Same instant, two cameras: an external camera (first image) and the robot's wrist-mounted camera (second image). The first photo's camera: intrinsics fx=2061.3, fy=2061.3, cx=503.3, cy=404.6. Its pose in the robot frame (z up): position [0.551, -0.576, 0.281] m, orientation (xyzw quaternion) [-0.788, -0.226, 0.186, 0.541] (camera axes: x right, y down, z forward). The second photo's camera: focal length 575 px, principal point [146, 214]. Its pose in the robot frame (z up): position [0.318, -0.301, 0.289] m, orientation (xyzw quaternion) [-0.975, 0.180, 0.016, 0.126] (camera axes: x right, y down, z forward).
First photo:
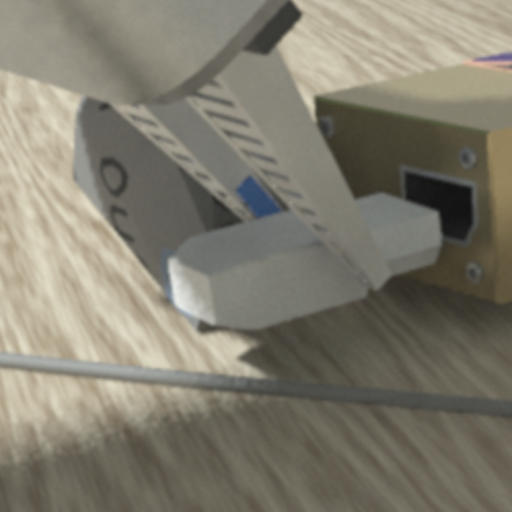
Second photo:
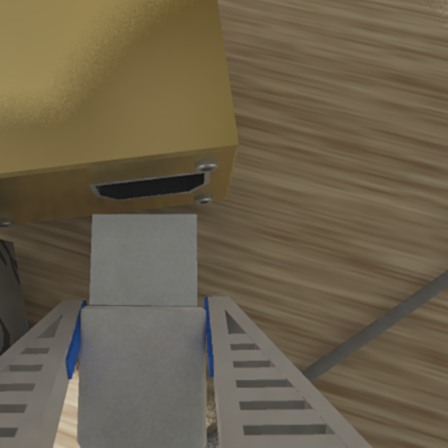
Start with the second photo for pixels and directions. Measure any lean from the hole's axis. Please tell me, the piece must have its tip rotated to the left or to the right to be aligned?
To the left.
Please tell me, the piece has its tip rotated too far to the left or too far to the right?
Too far to the right.
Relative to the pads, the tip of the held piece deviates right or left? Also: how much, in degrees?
2.0° right
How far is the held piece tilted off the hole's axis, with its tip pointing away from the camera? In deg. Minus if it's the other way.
-3.2
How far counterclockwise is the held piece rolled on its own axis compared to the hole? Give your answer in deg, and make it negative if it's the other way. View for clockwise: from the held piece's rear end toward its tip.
0.0
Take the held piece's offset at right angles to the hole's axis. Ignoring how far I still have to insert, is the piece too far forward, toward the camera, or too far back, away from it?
It's too far back.
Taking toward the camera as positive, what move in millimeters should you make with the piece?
4 mm
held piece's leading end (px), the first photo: [413, 228]
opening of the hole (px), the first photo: [439, 206]
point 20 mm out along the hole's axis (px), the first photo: [356, 228]
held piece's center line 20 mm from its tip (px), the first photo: [323, 254]
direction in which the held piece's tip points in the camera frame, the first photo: [0.82, -0.28, 0.50]
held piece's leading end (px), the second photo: [146, 218]
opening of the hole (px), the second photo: [151, 187]
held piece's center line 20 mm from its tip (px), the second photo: [144, 320]
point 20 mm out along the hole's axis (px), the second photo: [162, 289]
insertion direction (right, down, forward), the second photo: [-0.10, -0.96, 0.25]
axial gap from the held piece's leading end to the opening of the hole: 5 mm
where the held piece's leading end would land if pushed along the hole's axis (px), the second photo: [143, 193]
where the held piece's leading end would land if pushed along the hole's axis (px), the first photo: [434, 223]
